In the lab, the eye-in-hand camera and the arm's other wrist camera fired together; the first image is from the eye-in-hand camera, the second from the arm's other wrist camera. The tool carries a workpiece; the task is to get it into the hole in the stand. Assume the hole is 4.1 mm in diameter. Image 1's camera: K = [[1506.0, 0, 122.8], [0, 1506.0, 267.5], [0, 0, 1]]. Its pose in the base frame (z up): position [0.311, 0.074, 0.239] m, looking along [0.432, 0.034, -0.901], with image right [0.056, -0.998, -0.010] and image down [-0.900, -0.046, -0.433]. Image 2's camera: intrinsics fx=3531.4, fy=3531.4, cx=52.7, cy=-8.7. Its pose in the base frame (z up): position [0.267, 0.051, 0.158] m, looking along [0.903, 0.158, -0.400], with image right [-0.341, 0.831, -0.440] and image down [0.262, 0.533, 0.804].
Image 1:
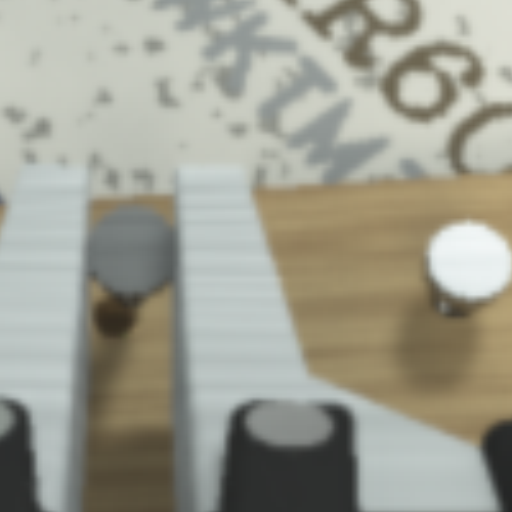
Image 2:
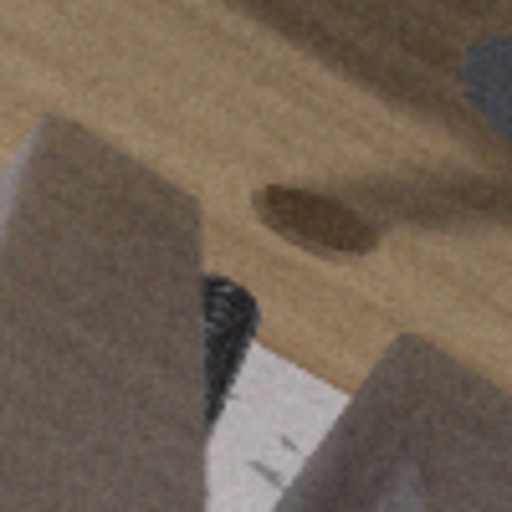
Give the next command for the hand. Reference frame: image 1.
Tilt the workpiece's back end 13 degrees to the far side, pivoting on its tip. Move the workpiece 2 mm left and 1 mm to the near side. Then slide it straight in.
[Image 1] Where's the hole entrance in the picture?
[114, 316]
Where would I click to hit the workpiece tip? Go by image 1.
[132, 292]
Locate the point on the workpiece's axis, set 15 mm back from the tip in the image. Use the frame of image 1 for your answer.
[132, 253]
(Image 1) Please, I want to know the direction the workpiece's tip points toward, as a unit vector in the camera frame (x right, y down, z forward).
[0.00, 0.21, 0.98]
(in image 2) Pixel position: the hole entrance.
[317, 227]
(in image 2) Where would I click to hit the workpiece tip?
[219, 299]
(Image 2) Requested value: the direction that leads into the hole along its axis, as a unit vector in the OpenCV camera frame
[0.44, -0.80, 0.40]
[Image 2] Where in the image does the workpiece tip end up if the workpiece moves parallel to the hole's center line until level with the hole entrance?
[266, 206]
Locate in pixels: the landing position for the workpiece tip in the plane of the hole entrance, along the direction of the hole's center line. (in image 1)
[132, 308]
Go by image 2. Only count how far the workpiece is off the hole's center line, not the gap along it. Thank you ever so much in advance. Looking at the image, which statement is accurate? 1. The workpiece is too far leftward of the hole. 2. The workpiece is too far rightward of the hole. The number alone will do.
1
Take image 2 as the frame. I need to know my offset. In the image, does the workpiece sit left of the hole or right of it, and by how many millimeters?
Left of it, 2 mm
